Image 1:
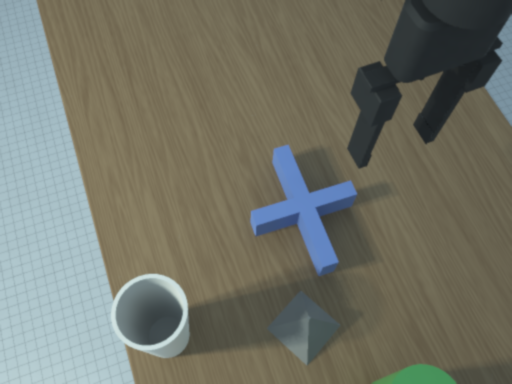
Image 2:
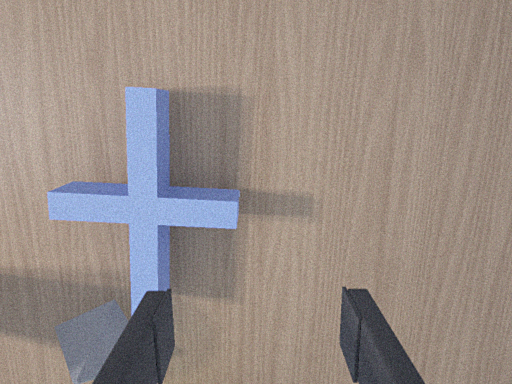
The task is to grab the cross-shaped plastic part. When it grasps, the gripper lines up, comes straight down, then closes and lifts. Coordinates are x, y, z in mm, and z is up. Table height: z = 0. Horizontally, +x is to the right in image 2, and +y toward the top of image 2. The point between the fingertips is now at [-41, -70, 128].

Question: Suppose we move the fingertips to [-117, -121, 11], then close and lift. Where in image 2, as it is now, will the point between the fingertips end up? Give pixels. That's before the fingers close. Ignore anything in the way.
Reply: [148, 286]

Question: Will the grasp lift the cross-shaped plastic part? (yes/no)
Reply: yes

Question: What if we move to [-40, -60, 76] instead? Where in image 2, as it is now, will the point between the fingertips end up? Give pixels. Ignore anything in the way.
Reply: [258, 239]

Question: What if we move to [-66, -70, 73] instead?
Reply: [207, 255]
